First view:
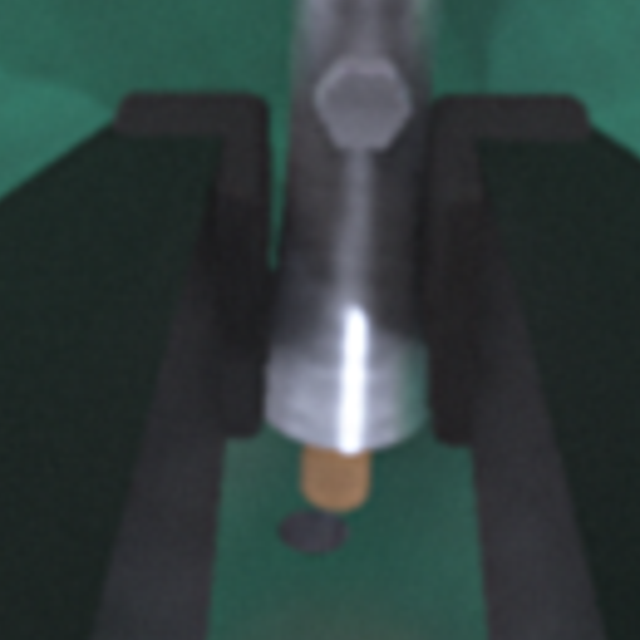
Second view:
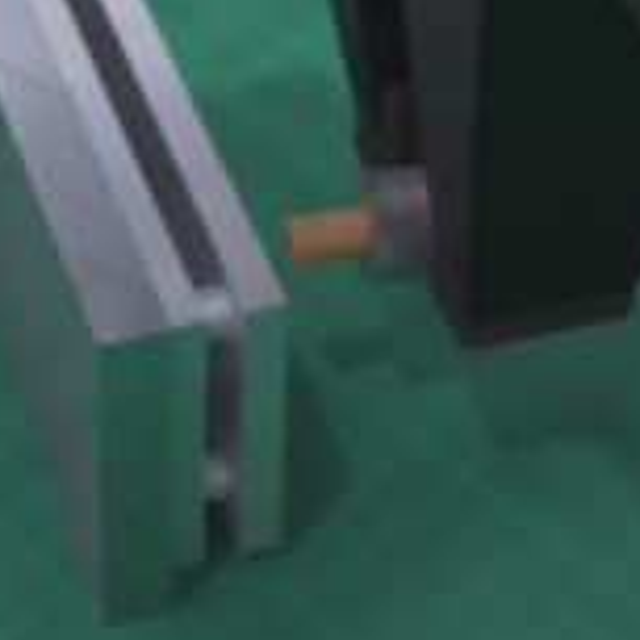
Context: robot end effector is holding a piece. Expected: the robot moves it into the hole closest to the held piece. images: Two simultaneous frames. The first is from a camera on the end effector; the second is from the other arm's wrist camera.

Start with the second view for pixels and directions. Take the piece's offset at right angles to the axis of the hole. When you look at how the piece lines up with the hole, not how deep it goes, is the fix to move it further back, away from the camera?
Yes

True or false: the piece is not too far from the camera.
True

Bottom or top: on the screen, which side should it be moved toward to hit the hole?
bottom

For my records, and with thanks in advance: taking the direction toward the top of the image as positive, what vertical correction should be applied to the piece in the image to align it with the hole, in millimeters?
-1.7 mm
